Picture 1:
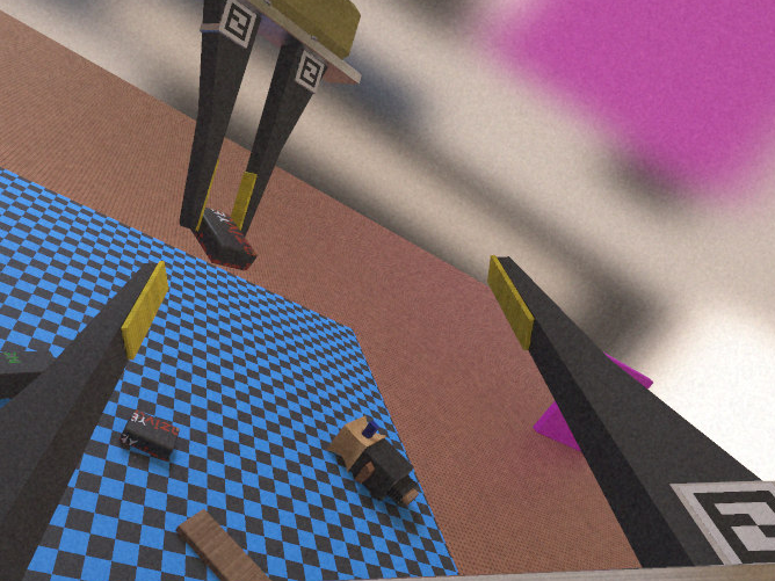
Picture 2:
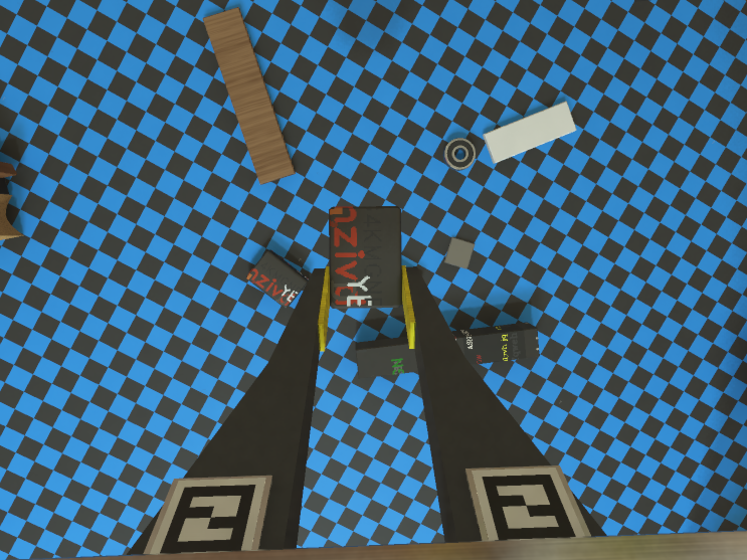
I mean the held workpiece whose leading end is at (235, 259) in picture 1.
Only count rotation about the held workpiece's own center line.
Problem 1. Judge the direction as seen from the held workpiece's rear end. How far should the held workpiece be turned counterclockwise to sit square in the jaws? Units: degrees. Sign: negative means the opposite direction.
-1

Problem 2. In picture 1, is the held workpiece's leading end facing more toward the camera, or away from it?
Toward

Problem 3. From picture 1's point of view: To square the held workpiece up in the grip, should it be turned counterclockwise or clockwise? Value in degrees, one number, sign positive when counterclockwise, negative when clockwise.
1
